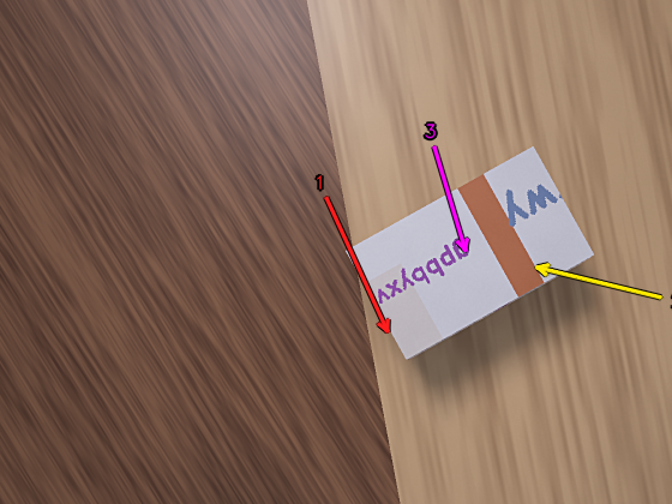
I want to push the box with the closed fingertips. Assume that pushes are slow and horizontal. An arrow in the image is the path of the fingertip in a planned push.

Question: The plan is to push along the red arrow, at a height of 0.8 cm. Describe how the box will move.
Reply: It slides, and turns counterclockwise by about 40° (seen from above).
